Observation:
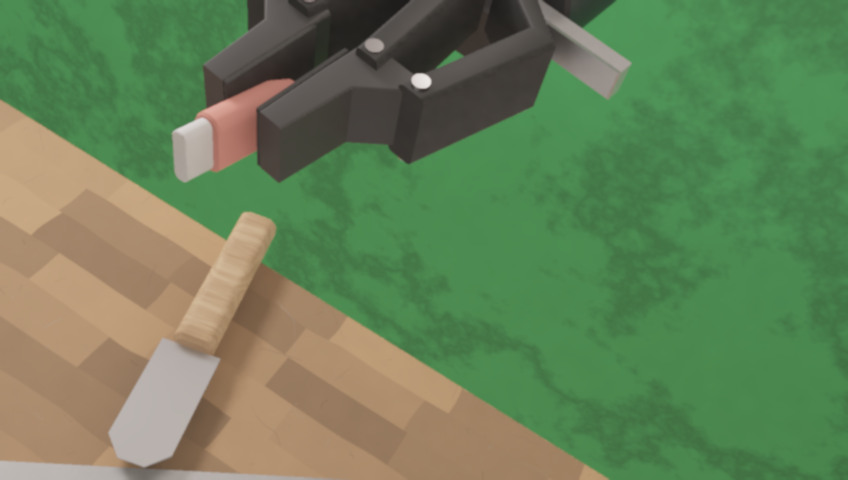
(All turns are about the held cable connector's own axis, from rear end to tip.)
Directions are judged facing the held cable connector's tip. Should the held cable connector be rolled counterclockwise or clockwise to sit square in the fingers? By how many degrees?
Clockwise, 11 degrees
